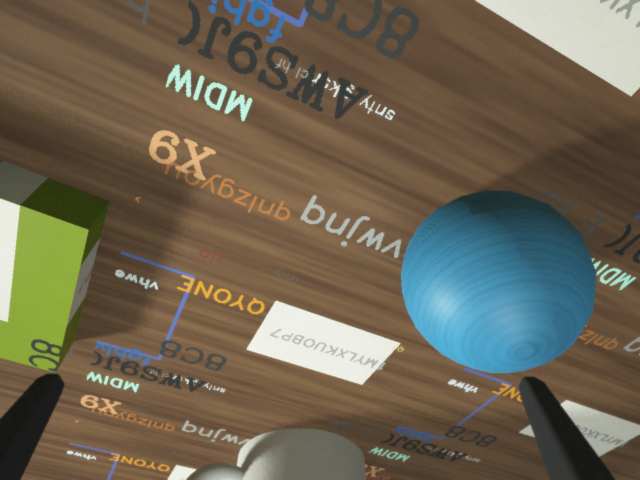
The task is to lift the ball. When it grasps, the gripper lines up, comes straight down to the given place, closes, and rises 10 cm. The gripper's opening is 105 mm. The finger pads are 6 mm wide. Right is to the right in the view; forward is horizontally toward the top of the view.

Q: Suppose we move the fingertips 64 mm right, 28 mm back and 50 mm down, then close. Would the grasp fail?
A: No

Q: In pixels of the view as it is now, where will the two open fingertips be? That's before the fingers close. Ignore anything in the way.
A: [335, 307] and [630, 309]

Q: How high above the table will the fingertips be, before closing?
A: 33 mm
